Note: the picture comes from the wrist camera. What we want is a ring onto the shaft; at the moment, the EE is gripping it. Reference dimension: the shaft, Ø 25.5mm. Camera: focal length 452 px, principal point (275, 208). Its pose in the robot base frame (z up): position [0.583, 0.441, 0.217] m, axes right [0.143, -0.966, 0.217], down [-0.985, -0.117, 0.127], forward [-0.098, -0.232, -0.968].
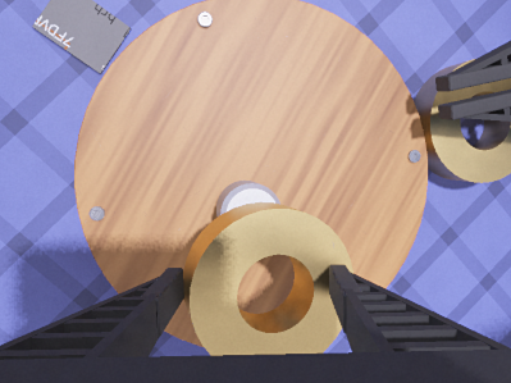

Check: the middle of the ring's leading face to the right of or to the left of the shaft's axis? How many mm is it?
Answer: Right, 1.5 mm

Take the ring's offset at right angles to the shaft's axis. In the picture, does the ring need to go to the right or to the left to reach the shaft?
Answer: It needs to go to the left.

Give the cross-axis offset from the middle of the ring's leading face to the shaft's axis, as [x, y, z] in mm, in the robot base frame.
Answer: [23.4, 4.9, 0.0]

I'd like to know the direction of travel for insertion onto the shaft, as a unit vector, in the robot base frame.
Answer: [0.00, 0.00, -1.00]

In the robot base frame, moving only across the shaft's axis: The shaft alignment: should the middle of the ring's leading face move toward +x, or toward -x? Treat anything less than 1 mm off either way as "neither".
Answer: +x

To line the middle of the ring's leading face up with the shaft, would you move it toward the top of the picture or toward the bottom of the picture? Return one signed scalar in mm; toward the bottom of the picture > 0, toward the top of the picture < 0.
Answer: -23.9

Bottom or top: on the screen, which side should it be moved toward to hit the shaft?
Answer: top

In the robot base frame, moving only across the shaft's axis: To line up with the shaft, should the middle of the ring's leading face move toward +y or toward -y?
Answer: +y
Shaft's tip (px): (252, 215)
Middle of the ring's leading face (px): (260, 278)
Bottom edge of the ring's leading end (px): (260, 351)
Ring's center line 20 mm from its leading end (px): (276, 294)
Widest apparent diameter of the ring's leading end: 155 px
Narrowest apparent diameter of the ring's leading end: 142 px

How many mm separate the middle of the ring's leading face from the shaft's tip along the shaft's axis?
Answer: Hard to tell from nearly end-on: roughly 3 to 23 mm. A side view would settle it.
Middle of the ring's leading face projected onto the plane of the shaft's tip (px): (256, 272)
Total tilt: 6°
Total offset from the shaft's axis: 23.9 mm
